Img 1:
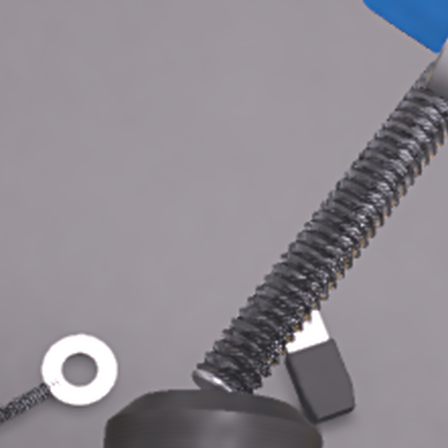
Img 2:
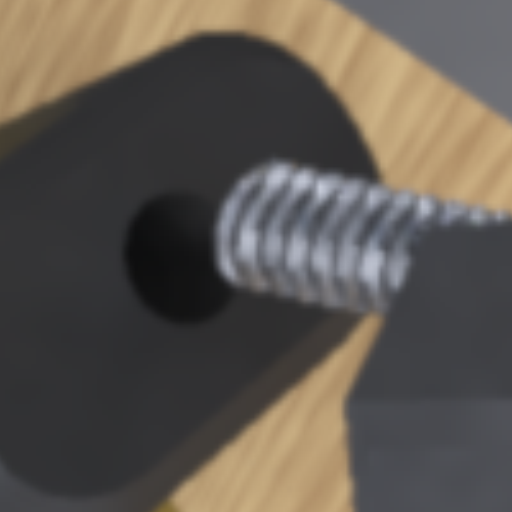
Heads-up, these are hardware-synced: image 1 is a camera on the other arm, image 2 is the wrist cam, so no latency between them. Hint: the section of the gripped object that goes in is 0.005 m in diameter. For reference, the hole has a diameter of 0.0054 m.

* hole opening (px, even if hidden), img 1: (212,429)
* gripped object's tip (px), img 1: (216,393)
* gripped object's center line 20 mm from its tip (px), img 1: (365,197)
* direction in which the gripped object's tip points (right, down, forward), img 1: [-0.56, 0.78, -0.29]
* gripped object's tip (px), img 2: (253,222)
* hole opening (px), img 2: (183,257)
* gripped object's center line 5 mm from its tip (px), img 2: (363,246)
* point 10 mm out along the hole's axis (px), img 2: (356,183)
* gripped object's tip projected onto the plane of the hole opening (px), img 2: (202,244)
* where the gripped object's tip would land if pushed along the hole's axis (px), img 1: (213,433)
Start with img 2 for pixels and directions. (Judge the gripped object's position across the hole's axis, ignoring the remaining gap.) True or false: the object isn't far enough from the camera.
False
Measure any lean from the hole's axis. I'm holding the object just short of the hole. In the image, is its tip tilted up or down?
Up
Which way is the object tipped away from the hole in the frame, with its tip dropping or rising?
rising
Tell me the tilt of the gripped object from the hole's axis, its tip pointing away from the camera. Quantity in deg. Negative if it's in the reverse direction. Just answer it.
-8.9
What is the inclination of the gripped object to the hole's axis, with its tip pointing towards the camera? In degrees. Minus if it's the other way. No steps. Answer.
8.9
